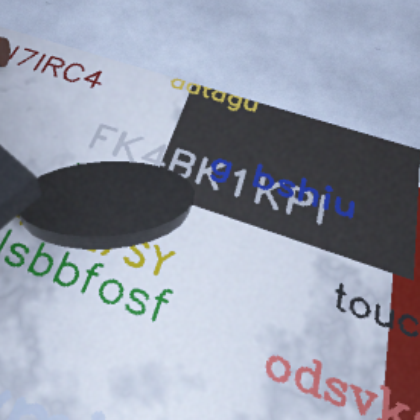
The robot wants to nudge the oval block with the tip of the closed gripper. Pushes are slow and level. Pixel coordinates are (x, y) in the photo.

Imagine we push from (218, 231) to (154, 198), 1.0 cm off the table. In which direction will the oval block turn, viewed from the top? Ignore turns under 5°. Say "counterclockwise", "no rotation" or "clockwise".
counterclockwise
